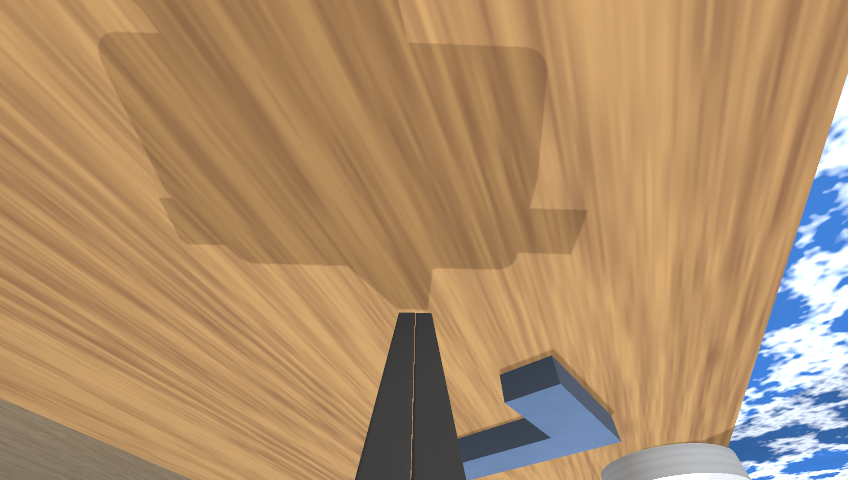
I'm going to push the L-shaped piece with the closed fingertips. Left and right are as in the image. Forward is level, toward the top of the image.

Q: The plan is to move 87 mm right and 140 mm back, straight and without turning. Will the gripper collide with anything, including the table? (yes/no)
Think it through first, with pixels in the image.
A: Path of the gripper's tip: [415, 321] to [554, 459]
Height above the table: 8 mm to 8 mm
After 65 mm, a finger hits the L-shaped piece at [504, 402].
Answer: yes
